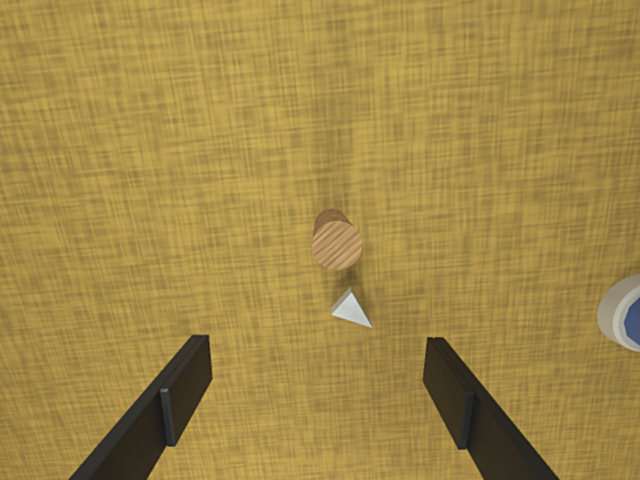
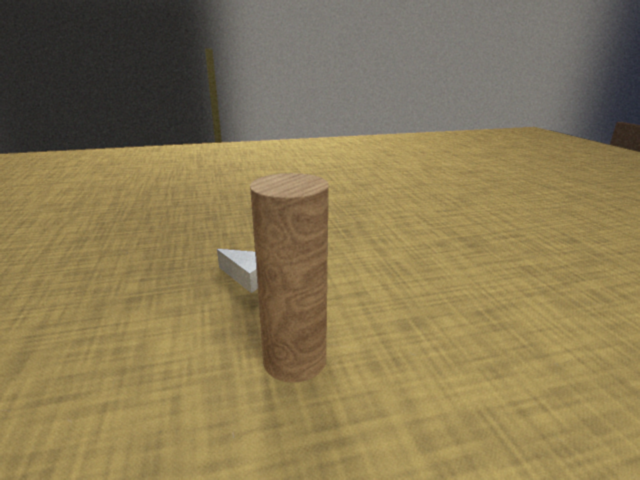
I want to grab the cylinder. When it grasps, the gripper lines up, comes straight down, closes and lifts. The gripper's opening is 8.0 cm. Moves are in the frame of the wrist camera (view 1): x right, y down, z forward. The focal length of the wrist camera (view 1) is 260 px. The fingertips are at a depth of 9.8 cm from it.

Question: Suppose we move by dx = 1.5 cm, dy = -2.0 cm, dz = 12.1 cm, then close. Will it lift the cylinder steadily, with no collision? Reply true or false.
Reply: false
